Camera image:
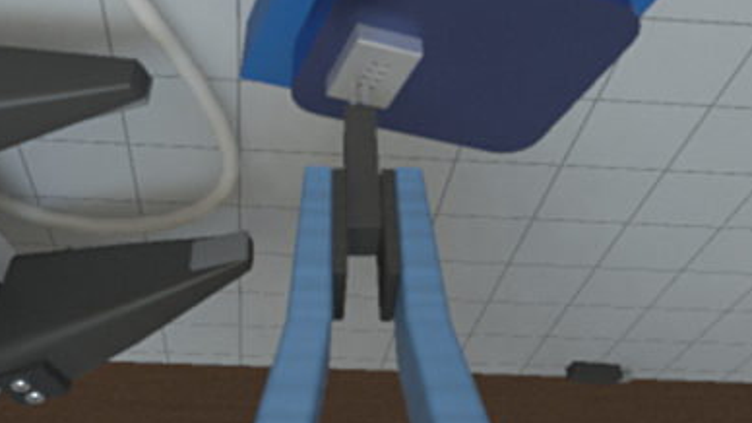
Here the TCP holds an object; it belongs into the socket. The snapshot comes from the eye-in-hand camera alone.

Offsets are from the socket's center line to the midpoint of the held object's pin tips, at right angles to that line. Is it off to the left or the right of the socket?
left

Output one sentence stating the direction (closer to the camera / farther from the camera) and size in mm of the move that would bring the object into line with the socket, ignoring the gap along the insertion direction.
Move it 2.2 mm closer to the camera.

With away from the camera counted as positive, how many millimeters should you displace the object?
-2.2 mm

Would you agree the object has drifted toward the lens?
No

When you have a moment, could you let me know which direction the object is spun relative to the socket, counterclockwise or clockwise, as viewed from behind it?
Counterclockwise

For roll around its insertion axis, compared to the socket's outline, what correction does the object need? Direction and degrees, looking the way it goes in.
Clockwise 18.5°
